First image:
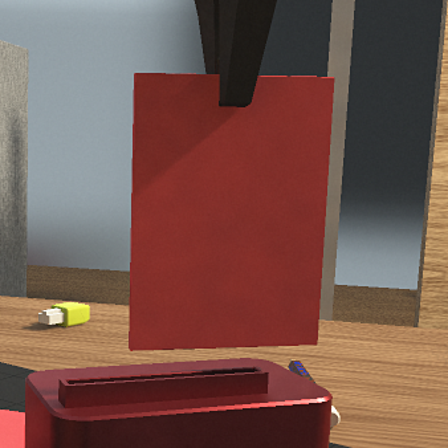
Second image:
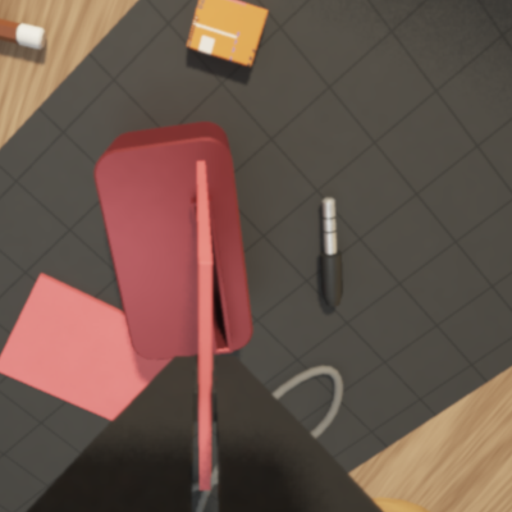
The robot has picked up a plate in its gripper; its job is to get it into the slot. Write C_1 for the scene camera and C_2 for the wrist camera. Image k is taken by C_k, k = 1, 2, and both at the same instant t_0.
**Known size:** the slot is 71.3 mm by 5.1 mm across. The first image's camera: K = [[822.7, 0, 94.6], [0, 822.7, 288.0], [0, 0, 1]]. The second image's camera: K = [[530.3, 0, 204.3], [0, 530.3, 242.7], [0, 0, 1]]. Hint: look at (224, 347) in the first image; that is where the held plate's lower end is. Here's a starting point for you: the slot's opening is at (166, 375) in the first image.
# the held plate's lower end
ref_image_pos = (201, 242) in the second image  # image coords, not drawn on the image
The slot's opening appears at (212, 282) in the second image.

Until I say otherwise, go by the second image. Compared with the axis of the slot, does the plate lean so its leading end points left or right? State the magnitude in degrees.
1 degree left

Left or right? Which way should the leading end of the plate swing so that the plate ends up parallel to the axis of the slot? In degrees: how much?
1 degree right

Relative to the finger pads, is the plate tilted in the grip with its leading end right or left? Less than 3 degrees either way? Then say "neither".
neither

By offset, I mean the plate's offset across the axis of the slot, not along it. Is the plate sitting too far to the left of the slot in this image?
Yes

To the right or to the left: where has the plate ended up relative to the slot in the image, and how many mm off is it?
To the left, 4.8 mm

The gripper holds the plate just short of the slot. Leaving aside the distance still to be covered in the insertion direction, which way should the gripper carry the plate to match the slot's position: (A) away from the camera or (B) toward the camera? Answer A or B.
A

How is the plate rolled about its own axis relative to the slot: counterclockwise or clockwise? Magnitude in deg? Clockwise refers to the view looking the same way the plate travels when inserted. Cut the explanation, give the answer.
8 degrees clockwise

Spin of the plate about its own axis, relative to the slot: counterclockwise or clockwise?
Clockwise
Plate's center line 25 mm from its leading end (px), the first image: (227, 278)
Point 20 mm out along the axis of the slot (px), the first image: (168, 319)
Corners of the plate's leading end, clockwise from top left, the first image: (128, 348), (313, 343), (317, 345), (130, 351)
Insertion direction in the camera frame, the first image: [-0.02, 0.98, 0.17]
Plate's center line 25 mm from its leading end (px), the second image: (201, 268)
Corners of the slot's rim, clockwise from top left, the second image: (195, 207), (207, 205), (228, 349), (217, 350)
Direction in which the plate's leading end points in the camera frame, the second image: [-0.02, -0.39, 0.92]
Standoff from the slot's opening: 8.6 mm
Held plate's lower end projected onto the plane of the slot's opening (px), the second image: (201, 235)
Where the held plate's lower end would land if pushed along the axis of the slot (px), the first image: (223, 370)

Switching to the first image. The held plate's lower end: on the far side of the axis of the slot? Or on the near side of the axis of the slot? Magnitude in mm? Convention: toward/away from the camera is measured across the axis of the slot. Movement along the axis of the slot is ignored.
11.2 mm to the far side

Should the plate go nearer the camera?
Yes
